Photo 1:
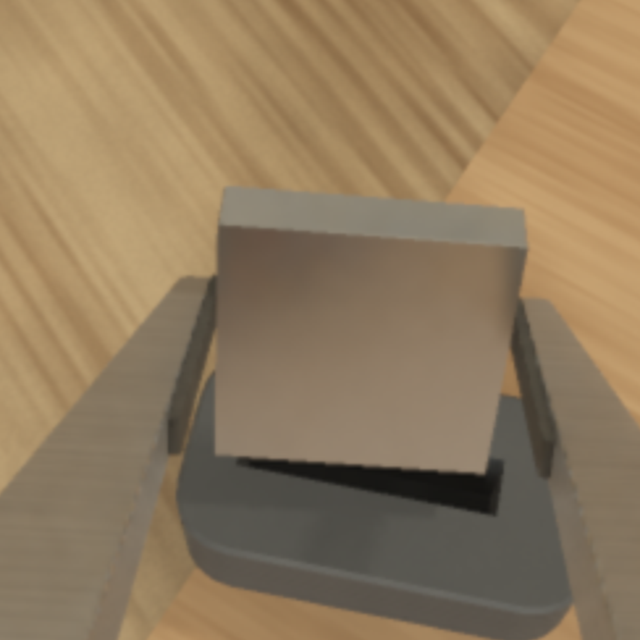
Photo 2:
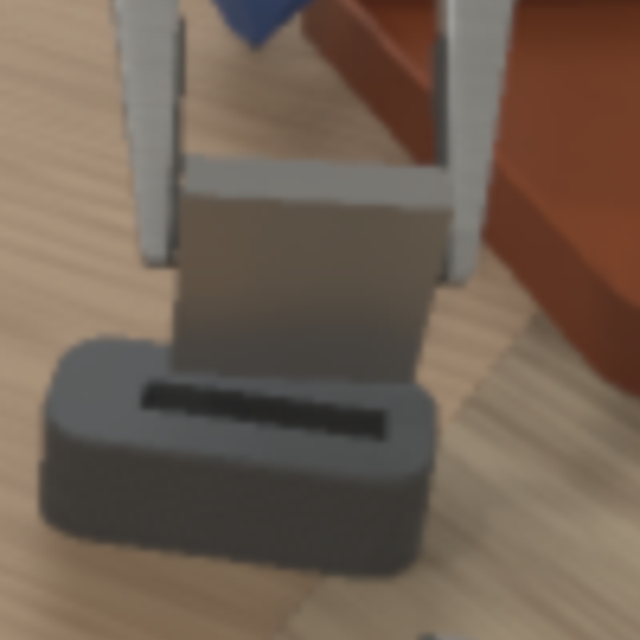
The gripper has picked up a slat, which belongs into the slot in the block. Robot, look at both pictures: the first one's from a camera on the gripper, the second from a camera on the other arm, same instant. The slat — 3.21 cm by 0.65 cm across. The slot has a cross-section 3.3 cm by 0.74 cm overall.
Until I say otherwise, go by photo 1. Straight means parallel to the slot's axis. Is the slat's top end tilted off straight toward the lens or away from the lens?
Away from the lens, 22 degrees.
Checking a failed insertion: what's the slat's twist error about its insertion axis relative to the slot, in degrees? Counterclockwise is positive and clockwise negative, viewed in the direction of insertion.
8°
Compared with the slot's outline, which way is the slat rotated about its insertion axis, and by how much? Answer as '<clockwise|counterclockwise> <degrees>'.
counterclockwise 8
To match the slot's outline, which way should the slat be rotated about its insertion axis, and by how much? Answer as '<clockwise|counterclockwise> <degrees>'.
clockwise 8
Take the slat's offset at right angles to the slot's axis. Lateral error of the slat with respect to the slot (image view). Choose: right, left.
Left
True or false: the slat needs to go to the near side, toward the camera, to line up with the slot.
False
